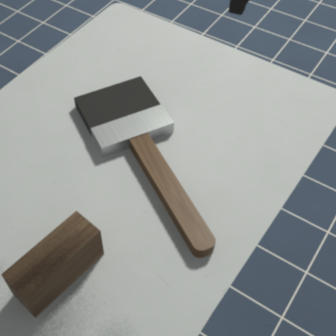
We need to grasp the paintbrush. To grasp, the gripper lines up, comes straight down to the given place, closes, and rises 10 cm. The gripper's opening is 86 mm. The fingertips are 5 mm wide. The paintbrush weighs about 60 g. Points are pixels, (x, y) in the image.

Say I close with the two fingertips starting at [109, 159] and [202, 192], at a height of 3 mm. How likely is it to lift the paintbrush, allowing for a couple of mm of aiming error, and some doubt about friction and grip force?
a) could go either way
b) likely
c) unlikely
c
